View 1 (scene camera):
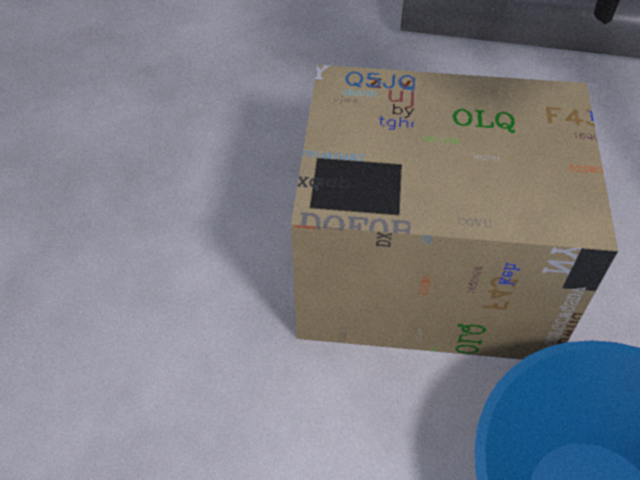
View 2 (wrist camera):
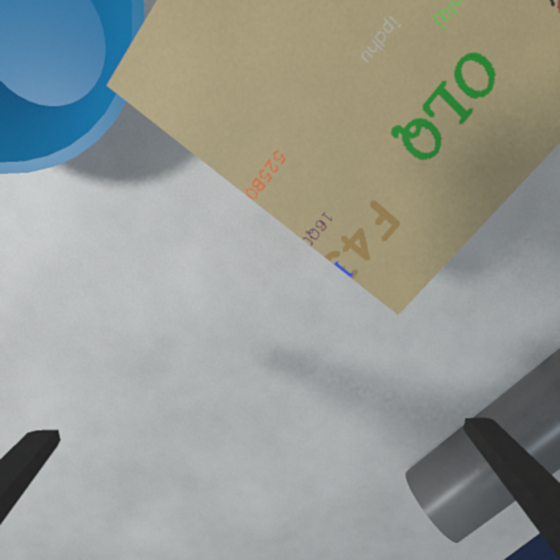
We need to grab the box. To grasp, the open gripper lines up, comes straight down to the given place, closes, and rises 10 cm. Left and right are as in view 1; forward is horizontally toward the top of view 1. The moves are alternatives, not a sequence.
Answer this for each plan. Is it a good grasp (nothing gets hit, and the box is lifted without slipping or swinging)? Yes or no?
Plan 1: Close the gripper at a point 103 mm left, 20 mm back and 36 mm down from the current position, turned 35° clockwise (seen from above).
Yes
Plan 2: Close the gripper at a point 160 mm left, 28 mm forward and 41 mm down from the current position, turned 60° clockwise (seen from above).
No
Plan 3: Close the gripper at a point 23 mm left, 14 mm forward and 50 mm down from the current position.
No
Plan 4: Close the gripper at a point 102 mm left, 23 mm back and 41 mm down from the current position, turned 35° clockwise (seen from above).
Yes
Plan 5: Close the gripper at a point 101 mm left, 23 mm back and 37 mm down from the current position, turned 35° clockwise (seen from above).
Yes
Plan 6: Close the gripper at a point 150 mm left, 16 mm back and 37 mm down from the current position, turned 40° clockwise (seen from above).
Yes
